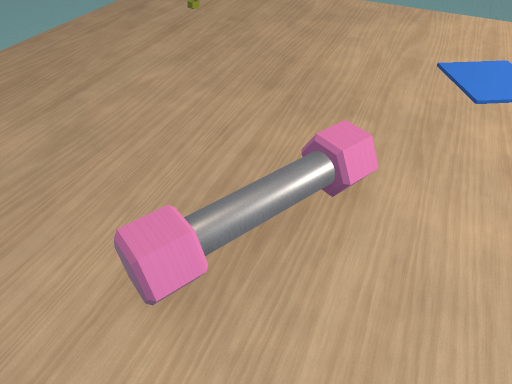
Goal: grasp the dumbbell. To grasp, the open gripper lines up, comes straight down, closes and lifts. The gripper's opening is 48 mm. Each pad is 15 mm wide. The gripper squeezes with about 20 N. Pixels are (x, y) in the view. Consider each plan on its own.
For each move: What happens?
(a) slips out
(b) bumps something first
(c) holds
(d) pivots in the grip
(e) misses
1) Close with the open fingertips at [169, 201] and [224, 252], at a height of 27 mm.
a
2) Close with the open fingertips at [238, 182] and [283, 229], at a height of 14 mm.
c
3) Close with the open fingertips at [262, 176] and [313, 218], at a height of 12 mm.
c
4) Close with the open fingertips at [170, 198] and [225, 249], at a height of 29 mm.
a
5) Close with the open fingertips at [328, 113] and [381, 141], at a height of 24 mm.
e
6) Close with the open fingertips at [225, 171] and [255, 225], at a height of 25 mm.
a
